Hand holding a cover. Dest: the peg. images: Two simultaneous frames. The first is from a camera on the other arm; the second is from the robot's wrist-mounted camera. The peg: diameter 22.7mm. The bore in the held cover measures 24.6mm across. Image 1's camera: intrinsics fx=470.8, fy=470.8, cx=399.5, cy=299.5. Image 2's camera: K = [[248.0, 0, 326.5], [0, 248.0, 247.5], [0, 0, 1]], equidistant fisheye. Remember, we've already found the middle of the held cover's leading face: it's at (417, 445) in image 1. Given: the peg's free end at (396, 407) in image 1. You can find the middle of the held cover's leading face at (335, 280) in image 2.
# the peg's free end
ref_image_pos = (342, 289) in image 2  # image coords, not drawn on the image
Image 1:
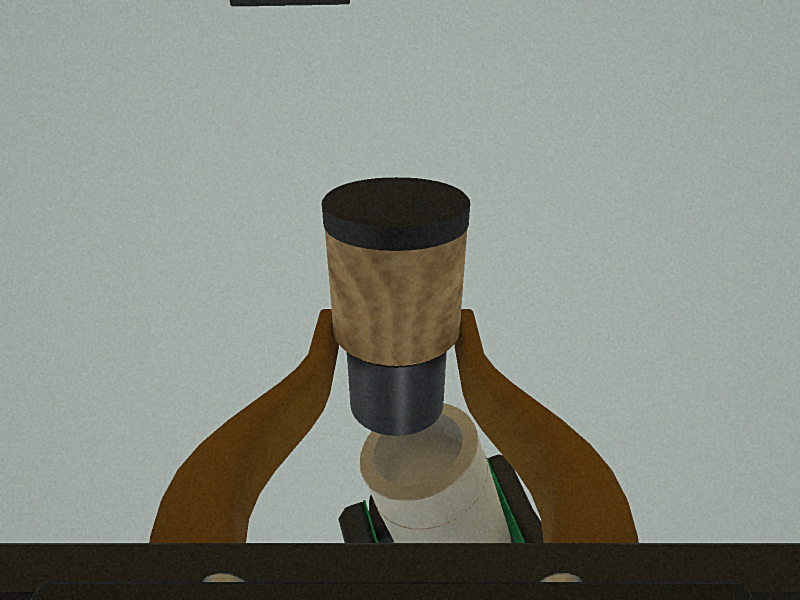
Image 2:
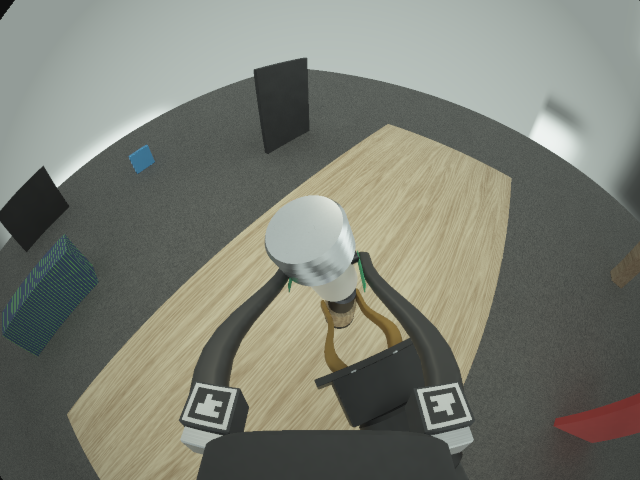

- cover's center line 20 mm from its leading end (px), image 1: (436, 493)
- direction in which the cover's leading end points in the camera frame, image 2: [0.27, 0.50, 0.82]

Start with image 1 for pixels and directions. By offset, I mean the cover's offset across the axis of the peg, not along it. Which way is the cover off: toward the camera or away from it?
Away from the camera, 1.8 mm.

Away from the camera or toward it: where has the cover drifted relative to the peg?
Away from it
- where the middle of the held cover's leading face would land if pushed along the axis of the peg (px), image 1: (418, 402)
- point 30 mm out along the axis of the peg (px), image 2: (344, 269)
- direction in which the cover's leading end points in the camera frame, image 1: [-0.29, -0.83, -0.48]

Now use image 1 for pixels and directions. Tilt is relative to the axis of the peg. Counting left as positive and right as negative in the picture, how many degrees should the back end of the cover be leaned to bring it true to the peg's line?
17.1°

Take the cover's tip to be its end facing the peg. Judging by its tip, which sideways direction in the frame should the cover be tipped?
Right
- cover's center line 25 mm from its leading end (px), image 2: (326, 265)
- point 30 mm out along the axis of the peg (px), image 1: (397, 488)
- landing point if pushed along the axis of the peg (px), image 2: (335, 290)
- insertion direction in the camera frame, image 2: [0.00, 0.62, 0.79]

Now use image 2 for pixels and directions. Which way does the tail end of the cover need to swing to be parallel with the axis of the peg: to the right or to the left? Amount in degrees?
right, 15.1°
